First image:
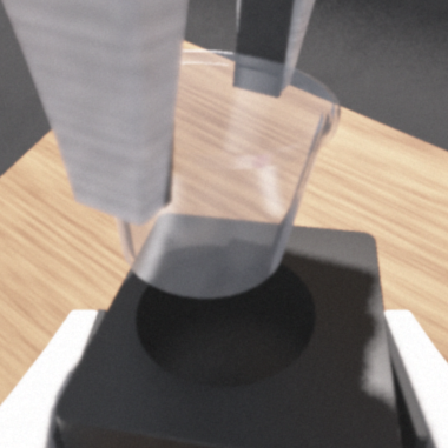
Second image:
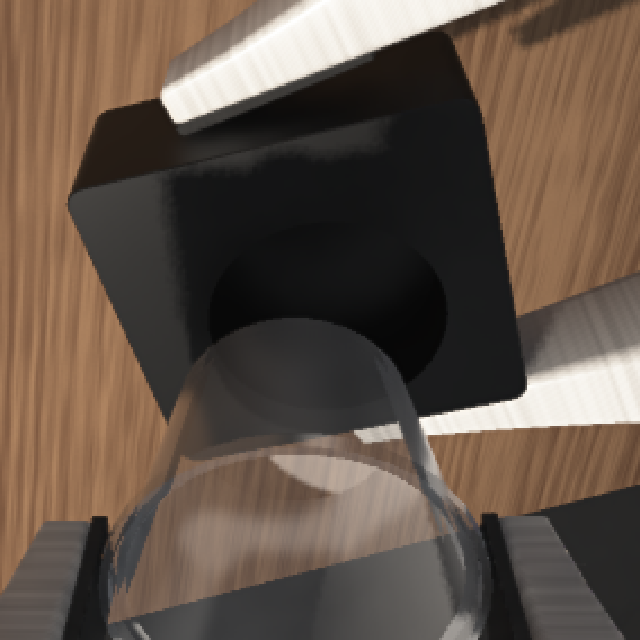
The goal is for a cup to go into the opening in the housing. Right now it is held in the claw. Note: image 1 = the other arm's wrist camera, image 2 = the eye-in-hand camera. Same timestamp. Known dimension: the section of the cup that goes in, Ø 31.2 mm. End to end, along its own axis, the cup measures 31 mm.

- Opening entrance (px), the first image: (226, 307)
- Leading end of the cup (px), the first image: (203, 236)
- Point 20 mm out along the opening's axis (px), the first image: (224, 221)
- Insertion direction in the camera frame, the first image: [0.00, 0.90, 0.44]
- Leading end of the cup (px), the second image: (293, 414)
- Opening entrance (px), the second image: (327, 322)
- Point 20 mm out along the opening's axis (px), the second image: (335, 425)
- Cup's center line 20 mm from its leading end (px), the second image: (294, 524)
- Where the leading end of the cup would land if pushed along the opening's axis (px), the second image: (292, 360)
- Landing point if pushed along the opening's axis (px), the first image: (205, 279)
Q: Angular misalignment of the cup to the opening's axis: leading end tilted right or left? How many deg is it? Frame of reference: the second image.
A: 0°
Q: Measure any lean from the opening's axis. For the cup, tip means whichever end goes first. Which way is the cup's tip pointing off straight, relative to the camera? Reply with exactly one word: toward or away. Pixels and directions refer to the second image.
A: away
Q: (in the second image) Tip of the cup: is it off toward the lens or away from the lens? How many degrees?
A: Away from the lens, 6°
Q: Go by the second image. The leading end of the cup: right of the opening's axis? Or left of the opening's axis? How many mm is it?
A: 5.3 mm left
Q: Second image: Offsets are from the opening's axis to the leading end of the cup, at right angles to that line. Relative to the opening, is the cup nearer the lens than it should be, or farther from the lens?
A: Farther
